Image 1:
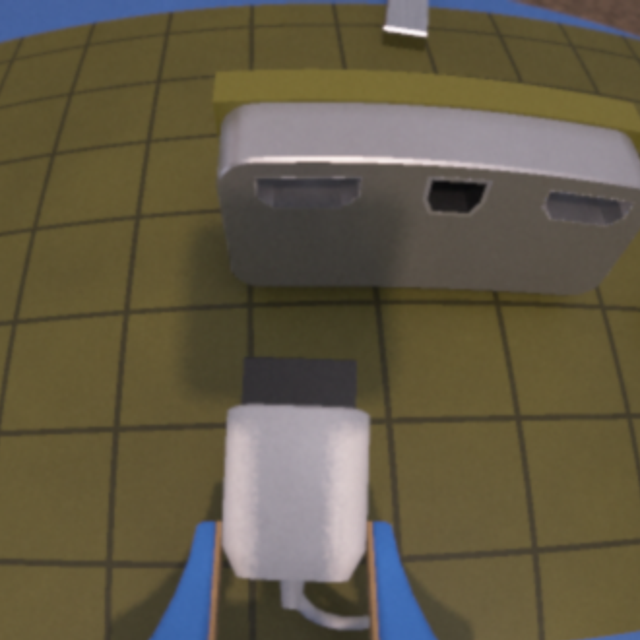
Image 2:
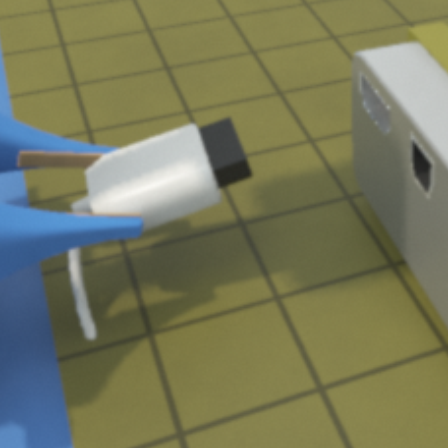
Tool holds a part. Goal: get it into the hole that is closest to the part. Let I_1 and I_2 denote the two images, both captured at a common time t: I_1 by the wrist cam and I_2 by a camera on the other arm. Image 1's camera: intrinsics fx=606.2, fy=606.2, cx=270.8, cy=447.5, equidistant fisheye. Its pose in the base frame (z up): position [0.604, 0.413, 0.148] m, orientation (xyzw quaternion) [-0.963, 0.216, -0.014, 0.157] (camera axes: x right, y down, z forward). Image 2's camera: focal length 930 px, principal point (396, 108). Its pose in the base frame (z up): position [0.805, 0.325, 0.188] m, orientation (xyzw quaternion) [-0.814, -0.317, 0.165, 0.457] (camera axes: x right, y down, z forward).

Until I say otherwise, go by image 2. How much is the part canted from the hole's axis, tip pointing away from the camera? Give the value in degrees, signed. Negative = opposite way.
-8
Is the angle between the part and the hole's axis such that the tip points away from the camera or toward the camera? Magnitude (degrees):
8 degrees toward
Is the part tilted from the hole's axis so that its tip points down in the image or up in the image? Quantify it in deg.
8 degrees up
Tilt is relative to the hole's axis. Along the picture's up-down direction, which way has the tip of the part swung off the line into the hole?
Upward
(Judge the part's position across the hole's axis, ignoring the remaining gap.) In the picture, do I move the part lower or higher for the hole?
Move it higher in the picture.
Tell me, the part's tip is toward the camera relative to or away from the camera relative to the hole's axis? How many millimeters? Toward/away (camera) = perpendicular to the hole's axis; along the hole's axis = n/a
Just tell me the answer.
6 mm away
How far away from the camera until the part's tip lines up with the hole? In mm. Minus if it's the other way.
-6
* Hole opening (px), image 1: (307, 192)
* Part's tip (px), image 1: (300, 363)
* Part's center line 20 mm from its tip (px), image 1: (296, 462)
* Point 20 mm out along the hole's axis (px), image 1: (309, 263)
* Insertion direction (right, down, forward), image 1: [0.01, -0.95, 0.31]
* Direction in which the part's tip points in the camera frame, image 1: [0.04, -0.99, 0.11]
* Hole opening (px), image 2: (374, 105)
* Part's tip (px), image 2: (242, 149)
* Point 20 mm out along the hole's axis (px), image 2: (309, 118)
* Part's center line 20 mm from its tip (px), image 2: (174, 173)
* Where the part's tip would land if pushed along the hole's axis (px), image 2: (372, 122)
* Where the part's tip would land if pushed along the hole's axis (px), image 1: (298, 213)
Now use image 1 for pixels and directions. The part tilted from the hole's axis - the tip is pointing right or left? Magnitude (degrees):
2 degrees right
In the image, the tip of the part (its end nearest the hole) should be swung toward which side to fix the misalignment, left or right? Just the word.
left
